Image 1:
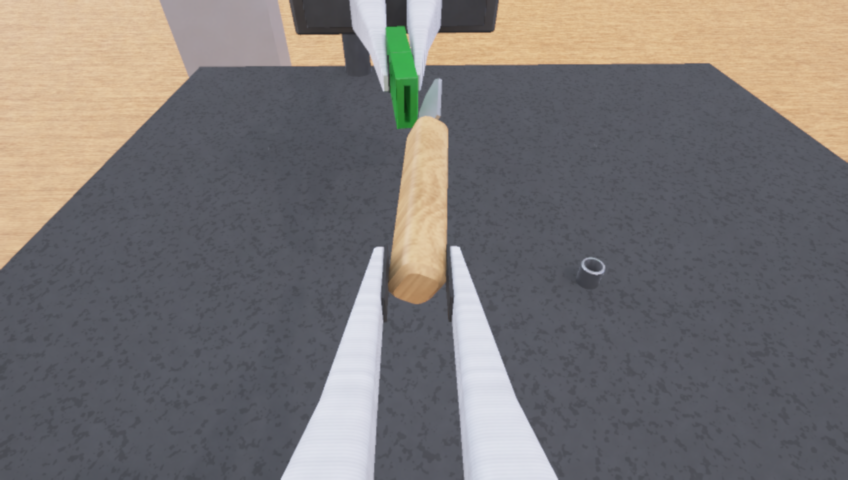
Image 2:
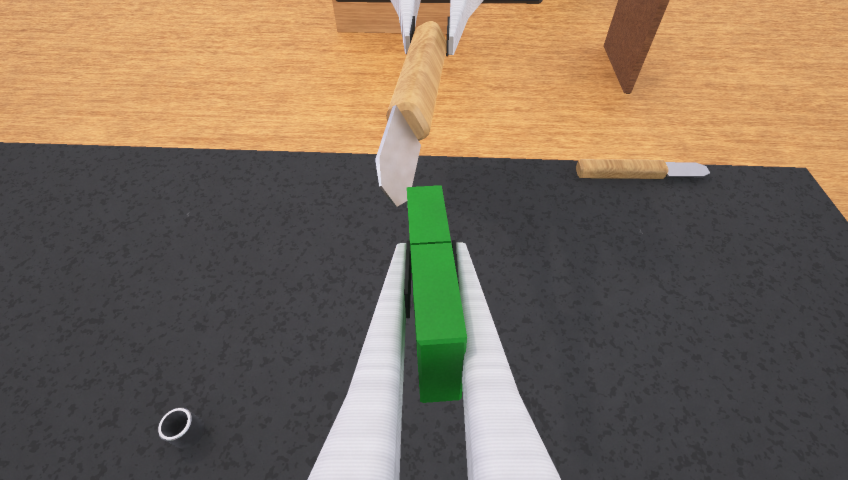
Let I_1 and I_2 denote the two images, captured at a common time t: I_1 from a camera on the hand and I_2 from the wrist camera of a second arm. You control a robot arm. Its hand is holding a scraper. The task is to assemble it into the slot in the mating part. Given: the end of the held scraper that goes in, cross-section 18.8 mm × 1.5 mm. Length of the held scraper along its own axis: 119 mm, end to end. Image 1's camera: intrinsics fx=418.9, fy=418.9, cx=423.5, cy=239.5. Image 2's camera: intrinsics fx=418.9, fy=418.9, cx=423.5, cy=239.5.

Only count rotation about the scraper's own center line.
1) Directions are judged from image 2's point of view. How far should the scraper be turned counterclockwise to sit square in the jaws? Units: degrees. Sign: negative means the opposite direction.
-28

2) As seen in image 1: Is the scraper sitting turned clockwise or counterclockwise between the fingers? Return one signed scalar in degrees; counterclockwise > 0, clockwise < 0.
-28

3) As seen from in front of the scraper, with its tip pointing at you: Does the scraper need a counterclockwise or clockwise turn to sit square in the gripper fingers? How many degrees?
28 deg clockwise
